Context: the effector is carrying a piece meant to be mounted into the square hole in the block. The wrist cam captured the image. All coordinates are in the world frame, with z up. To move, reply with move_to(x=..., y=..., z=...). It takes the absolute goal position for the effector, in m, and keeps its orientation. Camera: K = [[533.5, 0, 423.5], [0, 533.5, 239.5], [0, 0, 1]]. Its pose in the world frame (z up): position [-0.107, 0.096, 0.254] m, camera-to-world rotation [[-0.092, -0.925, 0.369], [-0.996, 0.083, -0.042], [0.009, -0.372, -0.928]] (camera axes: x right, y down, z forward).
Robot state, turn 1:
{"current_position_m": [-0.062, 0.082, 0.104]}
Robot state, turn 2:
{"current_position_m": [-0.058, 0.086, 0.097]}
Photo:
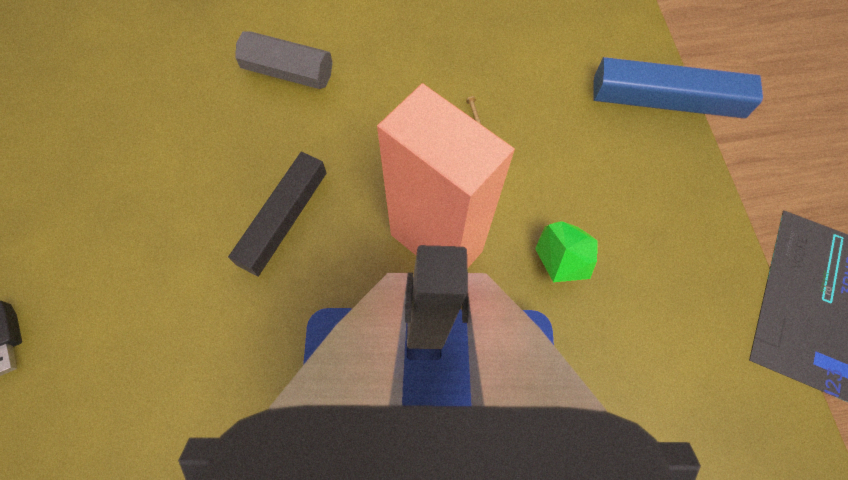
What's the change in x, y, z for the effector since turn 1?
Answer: [0.004, 0.004, -0.007]
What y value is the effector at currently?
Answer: 0.086 m
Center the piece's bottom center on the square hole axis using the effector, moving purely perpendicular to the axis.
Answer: move_to(x=-0.056, y=0.086, z=0.097)
